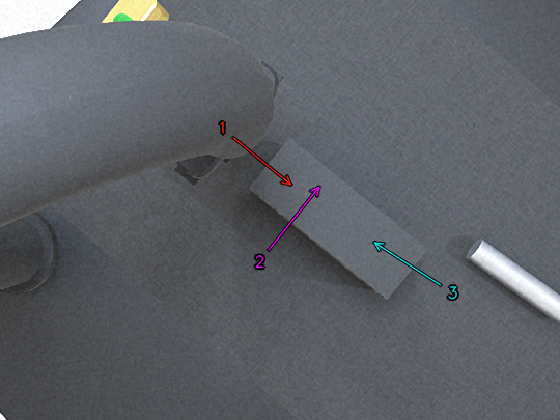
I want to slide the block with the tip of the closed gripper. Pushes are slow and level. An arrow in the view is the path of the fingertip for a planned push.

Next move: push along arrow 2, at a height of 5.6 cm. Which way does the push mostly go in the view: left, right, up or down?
up

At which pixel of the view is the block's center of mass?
[334, 218]

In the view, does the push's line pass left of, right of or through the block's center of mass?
Left of it

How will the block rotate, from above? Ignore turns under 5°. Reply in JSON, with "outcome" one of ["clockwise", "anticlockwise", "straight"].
{"outcome": "clockwise"}
